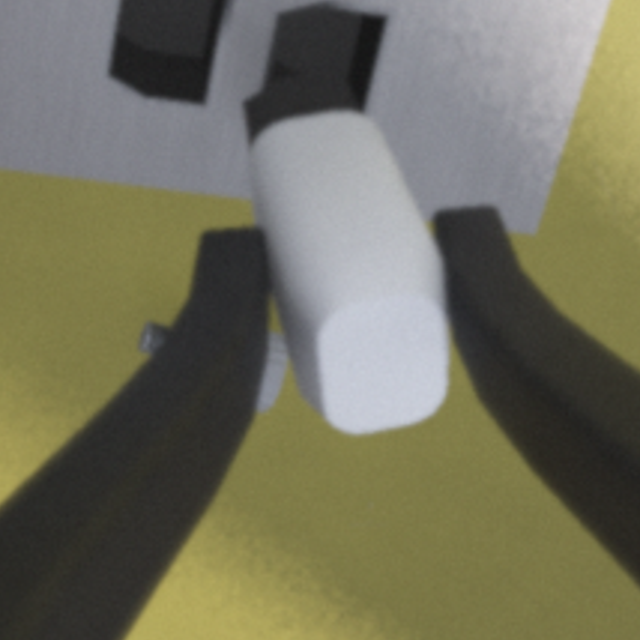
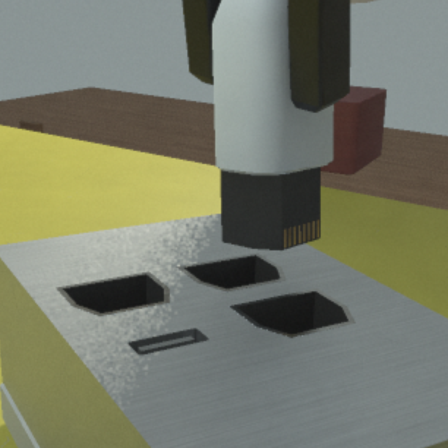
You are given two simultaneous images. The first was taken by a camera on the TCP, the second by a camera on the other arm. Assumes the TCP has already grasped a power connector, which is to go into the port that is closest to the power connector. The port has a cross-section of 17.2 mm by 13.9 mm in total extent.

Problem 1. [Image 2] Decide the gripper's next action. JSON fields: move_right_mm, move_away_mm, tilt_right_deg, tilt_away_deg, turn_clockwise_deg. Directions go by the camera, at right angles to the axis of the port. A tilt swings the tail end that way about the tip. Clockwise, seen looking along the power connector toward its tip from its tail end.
{"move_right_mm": -7.4, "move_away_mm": -0.6, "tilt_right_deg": 3, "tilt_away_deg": -5, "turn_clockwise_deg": 17}
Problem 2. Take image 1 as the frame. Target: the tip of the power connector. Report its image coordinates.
(296, 129)
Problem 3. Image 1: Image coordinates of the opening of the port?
(325, 65)
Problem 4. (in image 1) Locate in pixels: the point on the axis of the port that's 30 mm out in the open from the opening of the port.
(355, 182)
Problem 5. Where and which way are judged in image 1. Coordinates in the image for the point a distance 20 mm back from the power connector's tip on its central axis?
(327, 214)
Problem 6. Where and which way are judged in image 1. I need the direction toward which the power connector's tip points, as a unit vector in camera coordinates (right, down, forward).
[-0.17, -0.42, 0.89]
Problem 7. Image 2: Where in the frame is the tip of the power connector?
(275, 239)
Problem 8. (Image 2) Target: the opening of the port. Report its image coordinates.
(236, 272)
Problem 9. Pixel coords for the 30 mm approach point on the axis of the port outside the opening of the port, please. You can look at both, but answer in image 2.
(240, 123)
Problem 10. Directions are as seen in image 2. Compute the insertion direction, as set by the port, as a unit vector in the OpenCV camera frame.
[-0.02, 0.94, 0.33]
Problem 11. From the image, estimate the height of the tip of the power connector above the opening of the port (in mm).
7
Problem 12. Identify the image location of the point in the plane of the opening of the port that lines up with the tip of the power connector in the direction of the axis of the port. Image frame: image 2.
(274, 272)
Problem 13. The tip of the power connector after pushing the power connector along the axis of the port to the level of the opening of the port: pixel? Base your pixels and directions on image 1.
(291, 104)
